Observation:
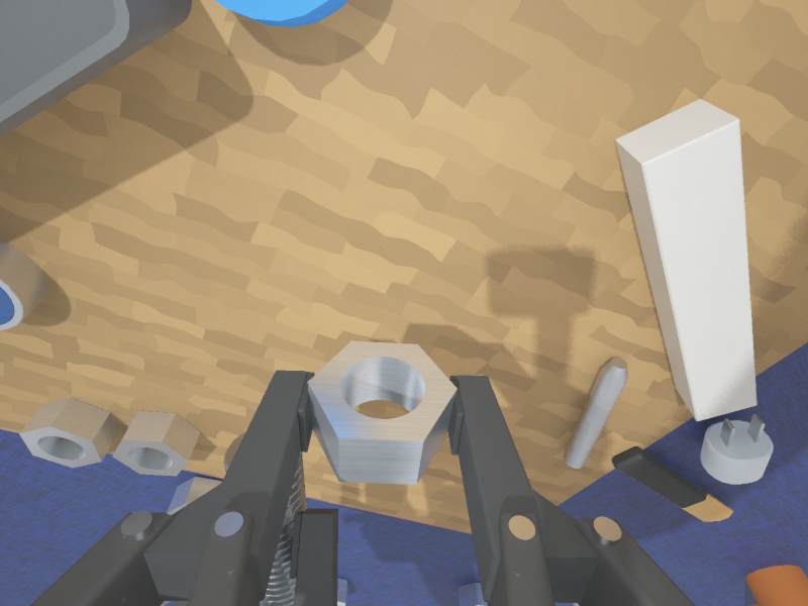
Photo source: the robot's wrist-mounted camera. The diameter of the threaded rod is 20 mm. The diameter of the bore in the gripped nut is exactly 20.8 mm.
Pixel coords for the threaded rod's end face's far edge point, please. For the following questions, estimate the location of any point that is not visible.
[265, 425]

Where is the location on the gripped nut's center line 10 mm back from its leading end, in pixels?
[381, 404]

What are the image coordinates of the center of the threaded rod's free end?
[263, 450]

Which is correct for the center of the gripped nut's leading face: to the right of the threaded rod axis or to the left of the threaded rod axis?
Right

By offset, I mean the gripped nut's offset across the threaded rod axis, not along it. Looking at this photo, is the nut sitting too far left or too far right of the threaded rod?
It's sitting too far right.

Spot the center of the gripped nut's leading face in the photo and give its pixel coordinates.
[380, 429]

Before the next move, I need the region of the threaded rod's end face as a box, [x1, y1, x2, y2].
[226, 425, 298, 478]

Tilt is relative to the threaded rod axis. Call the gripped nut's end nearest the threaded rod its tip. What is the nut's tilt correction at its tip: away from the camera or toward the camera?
The tip needs 8° toward the camera.

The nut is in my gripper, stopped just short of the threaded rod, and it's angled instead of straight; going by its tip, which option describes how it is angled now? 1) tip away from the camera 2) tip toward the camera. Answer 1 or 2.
1

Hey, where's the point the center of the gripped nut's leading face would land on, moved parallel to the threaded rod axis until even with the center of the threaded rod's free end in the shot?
[379, 438]
